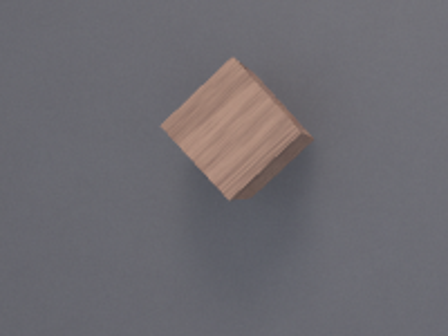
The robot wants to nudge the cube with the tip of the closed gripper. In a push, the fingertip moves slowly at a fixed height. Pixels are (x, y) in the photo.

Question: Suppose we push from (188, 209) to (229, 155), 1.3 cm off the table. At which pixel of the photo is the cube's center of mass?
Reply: (242, 133)

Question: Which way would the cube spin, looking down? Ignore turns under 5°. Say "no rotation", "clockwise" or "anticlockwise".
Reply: no rotation
